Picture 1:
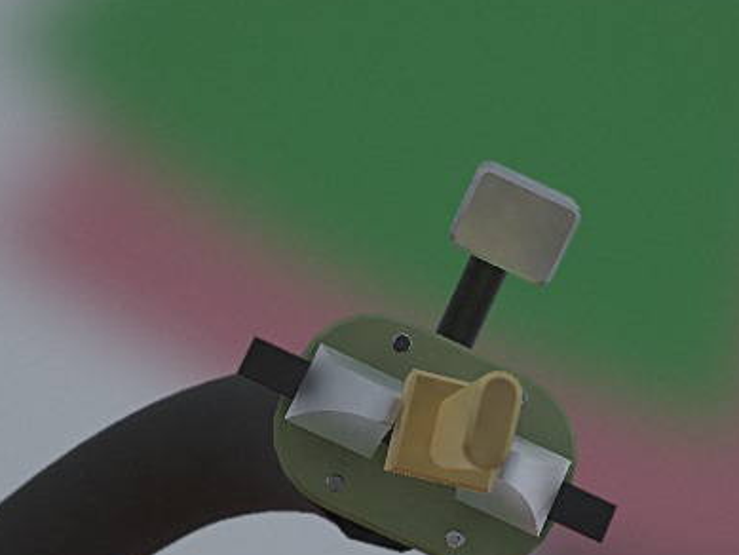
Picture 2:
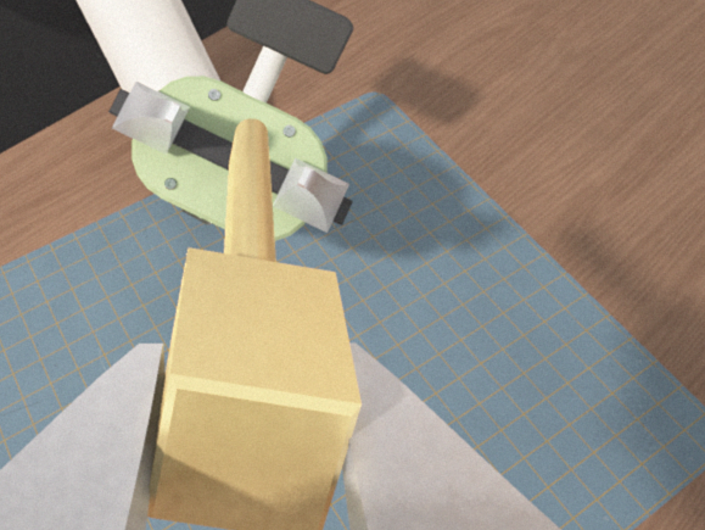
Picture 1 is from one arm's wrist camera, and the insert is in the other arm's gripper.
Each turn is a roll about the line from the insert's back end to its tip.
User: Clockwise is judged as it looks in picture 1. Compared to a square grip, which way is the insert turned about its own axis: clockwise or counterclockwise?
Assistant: Counterclockwise
